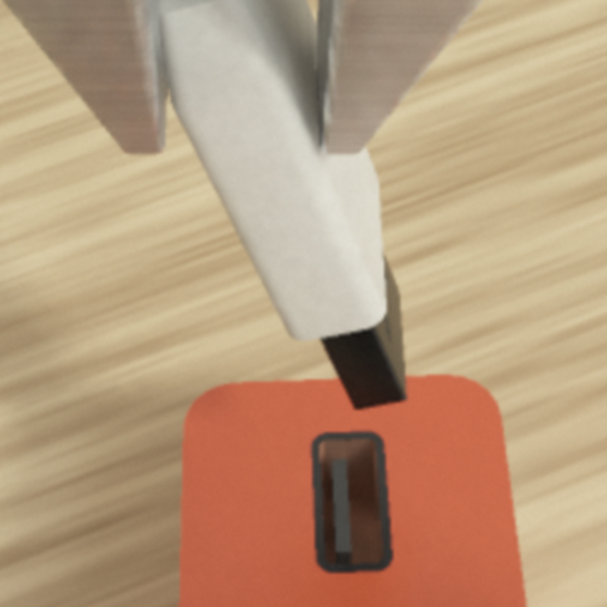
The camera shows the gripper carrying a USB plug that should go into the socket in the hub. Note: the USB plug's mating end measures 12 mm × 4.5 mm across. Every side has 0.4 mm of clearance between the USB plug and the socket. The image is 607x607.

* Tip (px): [378, 349]
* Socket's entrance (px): [350, 499]
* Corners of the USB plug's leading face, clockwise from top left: [349, 300], [400, 289], [408, 402], [354, 413]
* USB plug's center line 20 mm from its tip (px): [304, 186]
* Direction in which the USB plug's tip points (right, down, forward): [0.33, 0.67, 0.67]
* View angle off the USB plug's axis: 41°
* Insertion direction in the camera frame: [0.06, 0.63, 0.77]

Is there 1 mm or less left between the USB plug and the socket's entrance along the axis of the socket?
No
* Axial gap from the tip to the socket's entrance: 21 mm
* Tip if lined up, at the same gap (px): [348, 376]
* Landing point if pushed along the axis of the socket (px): [376, 474]
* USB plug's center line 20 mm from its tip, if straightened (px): [379, 197]

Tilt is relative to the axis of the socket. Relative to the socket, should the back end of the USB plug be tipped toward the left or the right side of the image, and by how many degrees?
Toward the right side, 16 degrees

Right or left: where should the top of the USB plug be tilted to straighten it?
right

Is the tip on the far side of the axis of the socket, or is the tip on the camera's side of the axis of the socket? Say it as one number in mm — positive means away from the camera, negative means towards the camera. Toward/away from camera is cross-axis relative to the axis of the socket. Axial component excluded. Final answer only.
3

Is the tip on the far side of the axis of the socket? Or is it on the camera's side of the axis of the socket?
Far side

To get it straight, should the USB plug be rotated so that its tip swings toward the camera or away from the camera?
Away from the camera

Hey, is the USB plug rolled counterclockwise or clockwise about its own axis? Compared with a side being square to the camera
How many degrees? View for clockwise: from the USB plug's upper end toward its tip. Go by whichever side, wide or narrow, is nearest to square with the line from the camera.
16° clockwise
